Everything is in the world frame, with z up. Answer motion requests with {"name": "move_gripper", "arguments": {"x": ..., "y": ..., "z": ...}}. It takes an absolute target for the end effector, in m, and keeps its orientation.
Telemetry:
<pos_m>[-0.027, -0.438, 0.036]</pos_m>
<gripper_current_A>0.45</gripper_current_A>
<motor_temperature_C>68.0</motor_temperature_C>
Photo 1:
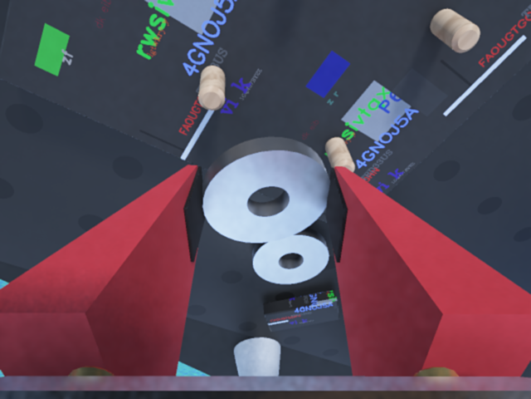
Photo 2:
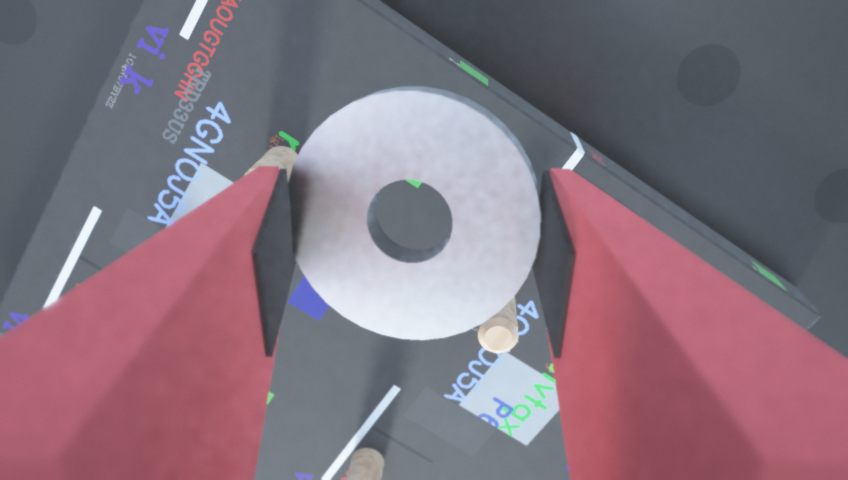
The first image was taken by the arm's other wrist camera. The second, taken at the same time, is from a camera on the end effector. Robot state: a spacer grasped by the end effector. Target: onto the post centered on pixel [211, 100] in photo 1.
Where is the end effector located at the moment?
[-0.027, -0.438, 0.036]
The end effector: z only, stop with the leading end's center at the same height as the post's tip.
{"name": "move_gripper", "arguments": {"x": -0.027, "y": -0.438, "z": 0.030}}
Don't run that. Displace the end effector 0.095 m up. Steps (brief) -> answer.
Now at [-0.027, -0.438, 0.036]
Move by [0.000, 0.000, 0.095]
x: -0.027 + 0.000 = -0.027
y: -0.438 + 0.000 = -0.438
z: 0.036 + 0.095 = 0.131
So: {"name": "move_gripper", "arguments": {"x": -0.027, "y": -0.438, "z": 0.131}}
